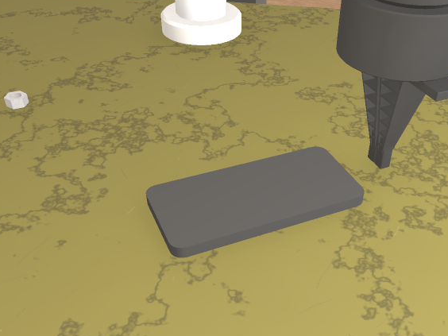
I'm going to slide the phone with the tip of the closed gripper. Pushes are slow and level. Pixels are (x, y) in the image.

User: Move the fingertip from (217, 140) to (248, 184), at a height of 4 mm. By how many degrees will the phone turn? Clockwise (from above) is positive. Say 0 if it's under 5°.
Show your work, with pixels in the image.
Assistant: In the image, it goes mostly down.
The center of mass is at (256, 195).
The push's line passes through the center of mass.
Pushing down, through the center of mass, slides it with almost no turn.
Answer: 0
